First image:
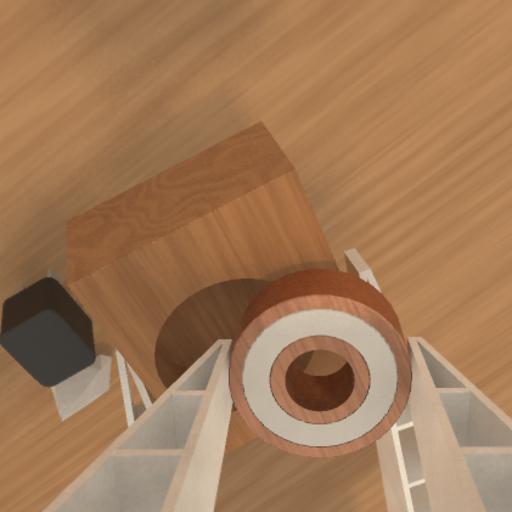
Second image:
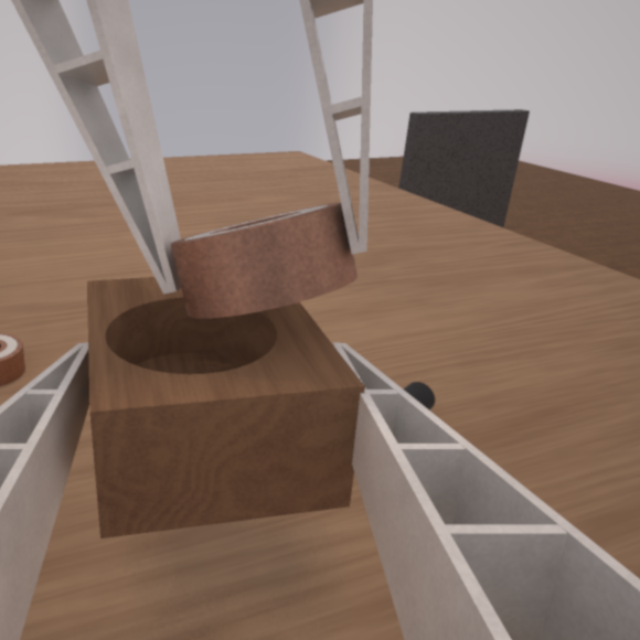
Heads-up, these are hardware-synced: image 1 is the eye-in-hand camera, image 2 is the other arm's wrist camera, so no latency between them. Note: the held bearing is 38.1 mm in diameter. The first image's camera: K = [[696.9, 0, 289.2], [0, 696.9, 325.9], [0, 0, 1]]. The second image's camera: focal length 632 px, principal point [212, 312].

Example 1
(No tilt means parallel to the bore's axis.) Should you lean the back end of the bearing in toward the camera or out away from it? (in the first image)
away
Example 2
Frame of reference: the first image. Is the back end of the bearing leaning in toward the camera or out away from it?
toward
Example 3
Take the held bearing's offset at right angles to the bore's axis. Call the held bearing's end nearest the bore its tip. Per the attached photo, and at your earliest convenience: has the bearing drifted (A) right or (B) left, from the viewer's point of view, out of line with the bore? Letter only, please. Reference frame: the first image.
A
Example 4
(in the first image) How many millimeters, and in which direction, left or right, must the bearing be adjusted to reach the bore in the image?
18 mm, left
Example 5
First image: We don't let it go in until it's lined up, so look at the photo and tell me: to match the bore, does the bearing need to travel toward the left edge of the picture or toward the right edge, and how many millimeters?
Toward the left edge, 18 mm
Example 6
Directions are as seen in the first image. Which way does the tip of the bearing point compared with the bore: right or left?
Right
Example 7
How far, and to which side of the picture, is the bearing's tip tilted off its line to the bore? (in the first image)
12° to the right
